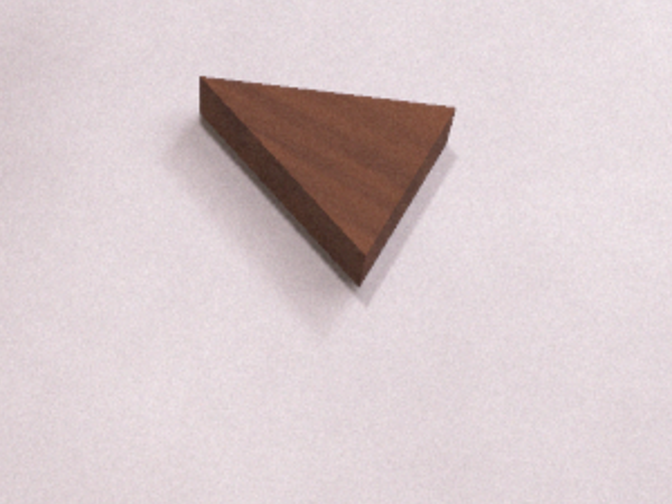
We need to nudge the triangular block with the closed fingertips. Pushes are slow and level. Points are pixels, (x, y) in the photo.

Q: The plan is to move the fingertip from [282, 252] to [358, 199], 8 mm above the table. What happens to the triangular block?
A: It slides, and turns counterclockwise by about 35° (seen from above).
